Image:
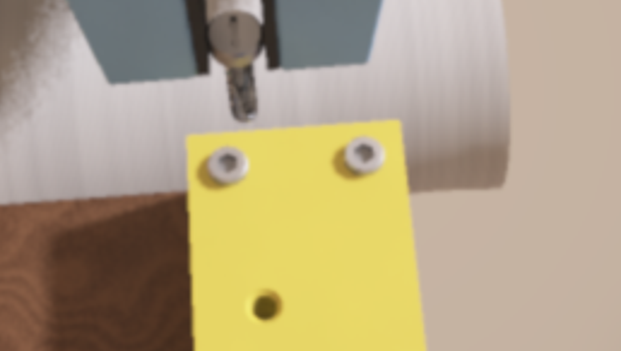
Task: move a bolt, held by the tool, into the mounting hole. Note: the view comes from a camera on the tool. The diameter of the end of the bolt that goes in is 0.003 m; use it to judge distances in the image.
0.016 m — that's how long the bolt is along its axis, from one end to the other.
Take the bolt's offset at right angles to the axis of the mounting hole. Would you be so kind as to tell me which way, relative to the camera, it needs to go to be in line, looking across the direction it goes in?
Toward the camera

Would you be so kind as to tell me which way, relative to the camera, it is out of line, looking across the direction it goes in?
Away from the camera

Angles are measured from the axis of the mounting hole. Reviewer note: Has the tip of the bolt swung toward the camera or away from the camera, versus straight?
The tip has swung 2.1° toward the camera.

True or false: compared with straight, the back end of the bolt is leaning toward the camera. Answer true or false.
false
